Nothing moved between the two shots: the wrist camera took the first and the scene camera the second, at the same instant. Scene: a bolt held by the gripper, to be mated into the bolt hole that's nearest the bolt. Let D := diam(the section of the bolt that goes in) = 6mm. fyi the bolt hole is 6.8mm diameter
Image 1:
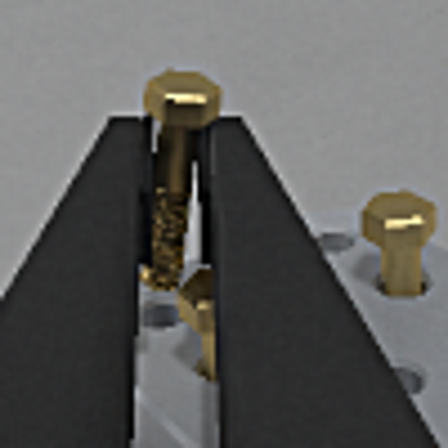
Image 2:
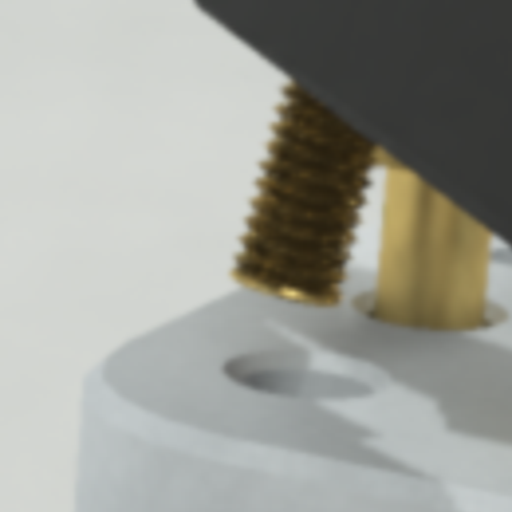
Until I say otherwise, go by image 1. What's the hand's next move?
Tilt the bolt's top 12.6° left, pivoting on its tip. Move the bolt 2.7 mm towards the camera. Then push it straight in.
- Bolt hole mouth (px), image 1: (163, 312)
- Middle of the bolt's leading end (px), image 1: (161, 281)
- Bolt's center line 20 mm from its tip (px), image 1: (175, 158)
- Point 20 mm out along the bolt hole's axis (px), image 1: (146, 189)
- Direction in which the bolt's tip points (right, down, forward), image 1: [-0.11, 0.94, 0.33]
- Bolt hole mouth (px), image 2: (307, 374)
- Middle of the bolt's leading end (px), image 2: (284, 291)
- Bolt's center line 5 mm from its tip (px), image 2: (310, 194)
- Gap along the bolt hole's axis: 3.5 mm
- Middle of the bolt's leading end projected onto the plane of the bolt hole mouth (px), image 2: (278, 359)
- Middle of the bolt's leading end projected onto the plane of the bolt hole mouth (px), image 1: (164, 302)
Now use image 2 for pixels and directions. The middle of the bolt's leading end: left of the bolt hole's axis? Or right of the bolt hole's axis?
Left
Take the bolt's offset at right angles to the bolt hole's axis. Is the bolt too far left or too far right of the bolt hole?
left
